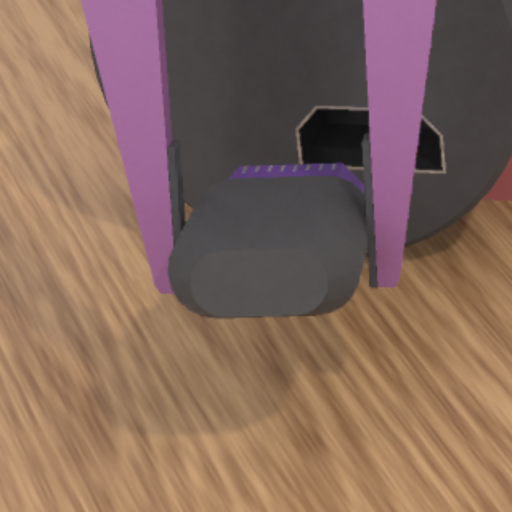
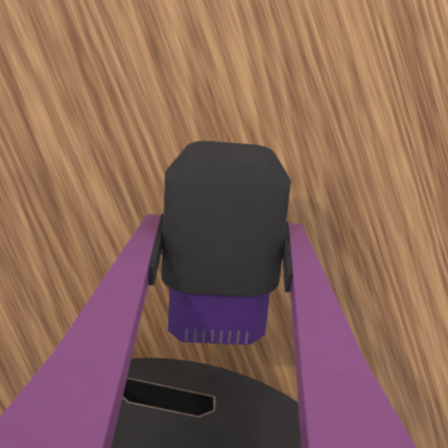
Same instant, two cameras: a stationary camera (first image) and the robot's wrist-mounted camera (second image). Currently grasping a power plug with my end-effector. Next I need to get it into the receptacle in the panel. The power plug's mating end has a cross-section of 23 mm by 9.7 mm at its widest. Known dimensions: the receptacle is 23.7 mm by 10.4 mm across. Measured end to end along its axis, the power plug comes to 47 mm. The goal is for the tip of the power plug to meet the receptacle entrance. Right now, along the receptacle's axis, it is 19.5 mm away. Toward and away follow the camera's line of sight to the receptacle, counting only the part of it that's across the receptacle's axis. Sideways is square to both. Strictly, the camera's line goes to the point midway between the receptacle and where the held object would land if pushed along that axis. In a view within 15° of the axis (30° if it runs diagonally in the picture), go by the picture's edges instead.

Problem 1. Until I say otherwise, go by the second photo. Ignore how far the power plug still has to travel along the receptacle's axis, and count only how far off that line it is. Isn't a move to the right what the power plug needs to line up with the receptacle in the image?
No
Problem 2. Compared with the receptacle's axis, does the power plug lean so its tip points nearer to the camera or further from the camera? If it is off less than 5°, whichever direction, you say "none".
Further
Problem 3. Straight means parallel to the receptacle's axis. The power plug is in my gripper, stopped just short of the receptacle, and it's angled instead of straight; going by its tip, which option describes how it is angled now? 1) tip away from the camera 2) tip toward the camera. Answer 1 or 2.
1
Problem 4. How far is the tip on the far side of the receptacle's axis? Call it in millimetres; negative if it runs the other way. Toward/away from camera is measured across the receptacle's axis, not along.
0.7
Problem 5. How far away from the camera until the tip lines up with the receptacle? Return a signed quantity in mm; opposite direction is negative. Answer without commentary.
-0.7
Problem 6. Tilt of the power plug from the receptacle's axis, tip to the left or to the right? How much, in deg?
Right, 11°
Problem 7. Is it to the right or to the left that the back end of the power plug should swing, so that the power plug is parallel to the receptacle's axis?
Right
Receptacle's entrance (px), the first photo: (369, 138)
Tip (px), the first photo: (292, 194)
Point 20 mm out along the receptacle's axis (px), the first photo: (335, 198)
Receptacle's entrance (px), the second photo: (165, 397)
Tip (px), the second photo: (217, 331)
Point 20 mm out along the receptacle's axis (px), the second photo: (188, 322)
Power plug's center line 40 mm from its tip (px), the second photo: (228, 181)
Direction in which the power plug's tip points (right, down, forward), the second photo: [-0.13, 0.90, 0.41]
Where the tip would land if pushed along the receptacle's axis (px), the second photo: (194, 403)
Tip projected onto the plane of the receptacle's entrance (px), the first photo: (327, 137)
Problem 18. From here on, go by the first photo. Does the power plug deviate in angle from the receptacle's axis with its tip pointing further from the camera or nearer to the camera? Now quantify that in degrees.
Further, 18°
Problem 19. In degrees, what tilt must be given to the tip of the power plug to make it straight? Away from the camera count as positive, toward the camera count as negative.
-18°
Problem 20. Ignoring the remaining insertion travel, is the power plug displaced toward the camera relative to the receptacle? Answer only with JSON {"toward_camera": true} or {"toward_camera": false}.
{"toward_camera": false}
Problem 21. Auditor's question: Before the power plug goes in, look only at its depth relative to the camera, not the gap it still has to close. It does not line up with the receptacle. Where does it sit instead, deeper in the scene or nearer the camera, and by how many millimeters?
Deeper in the scene, 3.7 mm
